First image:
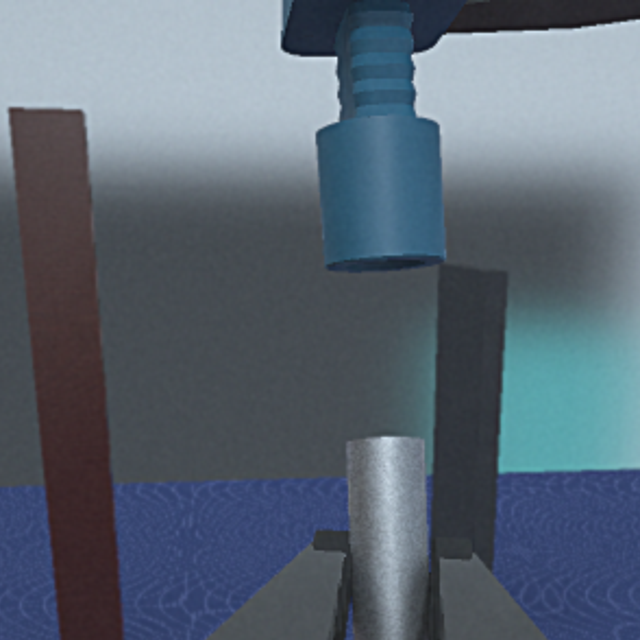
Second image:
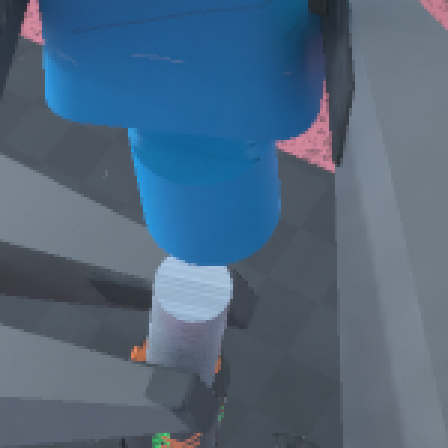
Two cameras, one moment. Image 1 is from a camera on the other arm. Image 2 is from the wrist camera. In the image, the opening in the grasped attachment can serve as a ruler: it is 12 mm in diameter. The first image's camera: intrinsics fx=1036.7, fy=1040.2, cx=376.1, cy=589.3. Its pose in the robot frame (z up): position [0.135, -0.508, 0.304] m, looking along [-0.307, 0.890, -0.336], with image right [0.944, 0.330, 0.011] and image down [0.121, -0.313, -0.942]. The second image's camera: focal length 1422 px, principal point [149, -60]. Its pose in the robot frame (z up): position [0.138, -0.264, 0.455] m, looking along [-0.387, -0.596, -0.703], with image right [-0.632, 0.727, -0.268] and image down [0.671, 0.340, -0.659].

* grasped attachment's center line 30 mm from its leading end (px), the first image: [372, 43]
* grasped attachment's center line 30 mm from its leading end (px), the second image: [192, 65]
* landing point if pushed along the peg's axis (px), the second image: [198, 293]
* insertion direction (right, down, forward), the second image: [-0.05, 0.63, 0.78]
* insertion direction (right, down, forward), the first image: [0.04, 1.00, 0.02]

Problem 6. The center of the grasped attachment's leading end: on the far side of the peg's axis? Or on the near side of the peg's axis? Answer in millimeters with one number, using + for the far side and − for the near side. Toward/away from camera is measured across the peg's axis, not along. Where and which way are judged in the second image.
-1

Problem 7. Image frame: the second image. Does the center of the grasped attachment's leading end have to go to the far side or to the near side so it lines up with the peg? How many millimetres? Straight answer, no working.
far side, 1 mm
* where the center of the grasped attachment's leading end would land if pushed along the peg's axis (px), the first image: [391, 442]
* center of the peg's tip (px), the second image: [193, 285]
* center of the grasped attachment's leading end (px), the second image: [212, 207]
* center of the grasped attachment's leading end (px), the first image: [385, 265]

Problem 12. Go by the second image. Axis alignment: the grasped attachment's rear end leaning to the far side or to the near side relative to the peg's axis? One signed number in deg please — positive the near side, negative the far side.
-3.5
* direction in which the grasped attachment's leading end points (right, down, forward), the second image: [0.11, 0.69, 0.72]
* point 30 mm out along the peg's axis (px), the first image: [377, 235]

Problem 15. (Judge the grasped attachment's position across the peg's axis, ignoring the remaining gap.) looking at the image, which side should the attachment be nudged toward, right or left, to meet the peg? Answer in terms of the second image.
left

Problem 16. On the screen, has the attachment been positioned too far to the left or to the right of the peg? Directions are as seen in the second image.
It has been positioned too far to the right.
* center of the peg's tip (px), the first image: [385, 442]
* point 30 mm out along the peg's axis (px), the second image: [209, 183]
